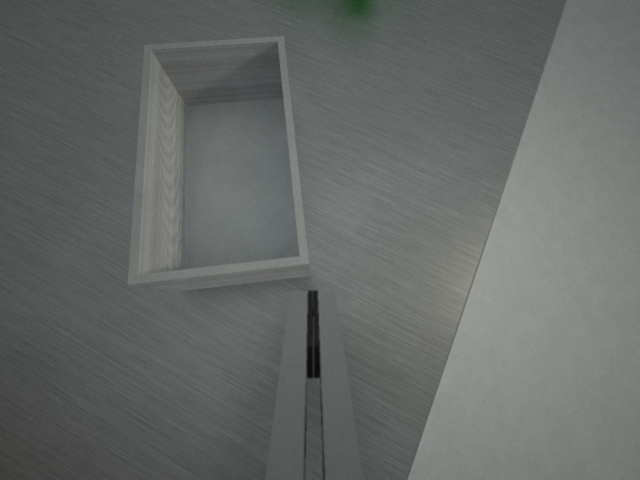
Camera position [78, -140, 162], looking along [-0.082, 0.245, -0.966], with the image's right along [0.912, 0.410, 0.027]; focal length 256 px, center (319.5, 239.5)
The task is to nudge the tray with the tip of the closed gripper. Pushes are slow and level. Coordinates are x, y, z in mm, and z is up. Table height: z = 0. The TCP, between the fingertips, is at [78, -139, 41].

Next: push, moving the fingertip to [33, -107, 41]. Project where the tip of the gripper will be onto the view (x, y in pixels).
[259, 207]

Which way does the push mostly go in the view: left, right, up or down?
up

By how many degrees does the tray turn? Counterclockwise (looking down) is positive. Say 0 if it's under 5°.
0
